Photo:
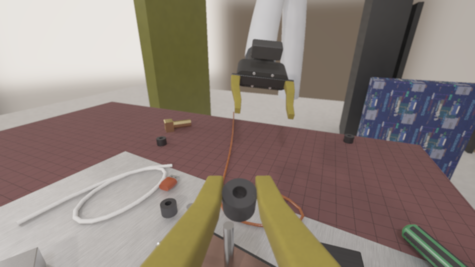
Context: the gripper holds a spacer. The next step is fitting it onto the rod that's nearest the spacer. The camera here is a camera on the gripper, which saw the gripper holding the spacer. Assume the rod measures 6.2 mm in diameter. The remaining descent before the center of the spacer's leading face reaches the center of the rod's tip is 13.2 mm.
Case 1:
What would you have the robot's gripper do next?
Tilt the spacer's upper end 17° to the far side, pivoting on its bottom. Move the spacer 5.7 mm left. Then guide it straight on.
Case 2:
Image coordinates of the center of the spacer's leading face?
(238, 206)
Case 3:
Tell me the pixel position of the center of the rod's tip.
(228, 225)
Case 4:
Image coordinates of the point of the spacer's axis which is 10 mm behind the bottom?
(239, 195)
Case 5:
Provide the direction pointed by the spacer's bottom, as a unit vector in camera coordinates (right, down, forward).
[-0.02, 0.77, 0.64]
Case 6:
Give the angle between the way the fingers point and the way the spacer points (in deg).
61°
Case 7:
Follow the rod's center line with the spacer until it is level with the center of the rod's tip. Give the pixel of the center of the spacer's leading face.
(238, 225)
